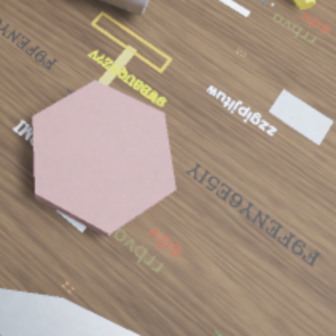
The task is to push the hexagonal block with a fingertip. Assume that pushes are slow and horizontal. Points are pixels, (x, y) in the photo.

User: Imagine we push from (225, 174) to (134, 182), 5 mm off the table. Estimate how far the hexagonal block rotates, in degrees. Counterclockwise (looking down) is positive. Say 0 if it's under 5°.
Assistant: -9

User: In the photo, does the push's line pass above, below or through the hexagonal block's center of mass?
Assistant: Below it

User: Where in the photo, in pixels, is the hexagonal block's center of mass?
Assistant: (100, 155)
